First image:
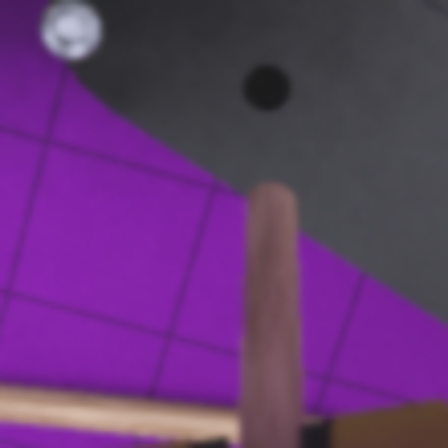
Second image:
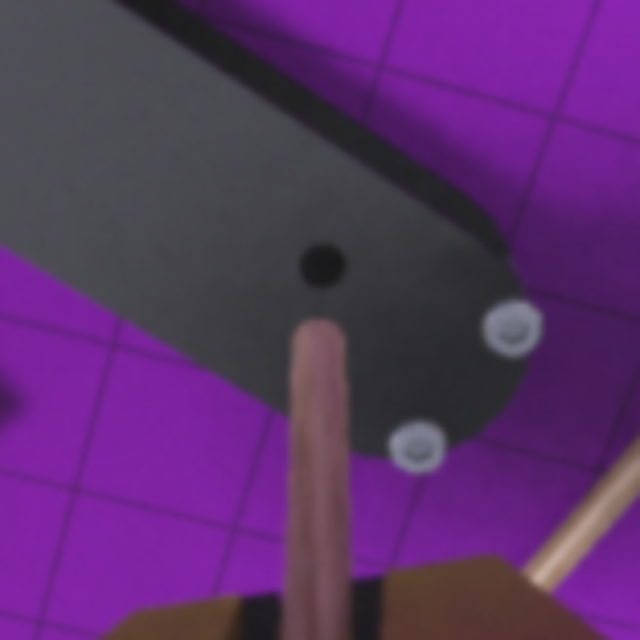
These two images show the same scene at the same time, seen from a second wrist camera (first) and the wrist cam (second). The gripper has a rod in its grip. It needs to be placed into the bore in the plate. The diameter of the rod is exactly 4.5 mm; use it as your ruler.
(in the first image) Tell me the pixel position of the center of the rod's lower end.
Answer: (270, 206)

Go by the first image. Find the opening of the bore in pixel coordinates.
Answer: (266, 88)

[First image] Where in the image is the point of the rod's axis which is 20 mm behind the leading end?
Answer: (271, 307)

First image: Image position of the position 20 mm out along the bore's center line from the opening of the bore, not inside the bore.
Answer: (264, 153)

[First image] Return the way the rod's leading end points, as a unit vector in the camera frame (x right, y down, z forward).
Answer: [0.00, -0.40, 0.92]

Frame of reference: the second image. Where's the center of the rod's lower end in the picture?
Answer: (318, 342)

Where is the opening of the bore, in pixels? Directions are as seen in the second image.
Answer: (322, 266)

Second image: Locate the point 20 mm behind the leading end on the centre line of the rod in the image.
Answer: (318, 443)

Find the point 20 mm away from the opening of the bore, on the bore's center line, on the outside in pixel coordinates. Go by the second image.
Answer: (325, 346)

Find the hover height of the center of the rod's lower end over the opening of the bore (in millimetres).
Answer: 26

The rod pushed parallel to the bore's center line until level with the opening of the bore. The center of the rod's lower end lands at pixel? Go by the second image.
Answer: (316, 239)

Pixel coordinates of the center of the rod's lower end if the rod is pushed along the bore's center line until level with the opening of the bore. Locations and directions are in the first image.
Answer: (273, 115)

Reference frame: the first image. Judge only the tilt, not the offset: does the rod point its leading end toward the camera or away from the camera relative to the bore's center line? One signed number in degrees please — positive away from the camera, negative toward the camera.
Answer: -2

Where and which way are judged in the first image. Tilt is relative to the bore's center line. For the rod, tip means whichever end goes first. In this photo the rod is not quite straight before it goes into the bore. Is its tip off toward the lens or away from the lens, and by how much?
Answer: Toward the lens, 2°

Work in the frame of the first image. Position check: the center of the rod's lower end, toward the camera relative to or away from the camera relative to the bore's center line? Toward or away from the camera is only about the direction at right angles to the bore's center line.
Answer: Away

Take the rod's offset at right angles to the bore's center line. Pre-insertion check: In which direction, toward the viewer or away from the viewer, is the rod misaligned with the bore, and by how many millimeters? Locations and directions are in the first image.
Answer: Away from the viewer, 3 mm

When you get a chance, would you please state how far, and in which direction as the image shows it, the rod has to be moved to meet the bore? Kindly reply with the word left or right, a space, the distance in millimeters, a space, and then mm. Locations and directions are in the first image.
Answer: left 1 mm

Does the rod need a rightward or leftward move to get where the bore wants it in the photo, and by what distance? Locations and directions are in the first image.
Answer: Leftward, 1 mm

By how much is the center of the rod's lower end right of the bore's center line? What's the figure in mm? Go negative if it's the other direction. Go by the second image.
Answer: -1

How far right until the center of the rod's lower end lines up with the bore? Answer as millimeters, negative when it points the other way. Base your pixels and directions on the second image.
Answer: +1
